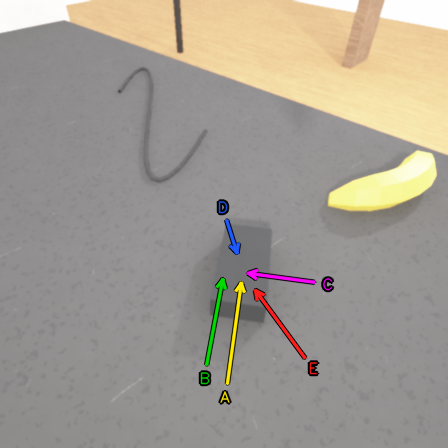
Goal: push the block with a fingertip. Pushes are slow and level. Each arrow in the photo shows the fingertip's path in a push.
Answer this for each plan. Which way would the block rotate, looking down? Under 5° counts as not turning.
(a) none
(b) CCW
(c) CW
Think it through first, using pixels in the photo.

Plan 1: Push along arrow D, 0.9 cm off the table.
Center of mass: [243, 269]
Path: [226, 220] to [236, 252]
The line of the push goes through the center of mass.
That leaves almost no lever to turn it.
Answer: a
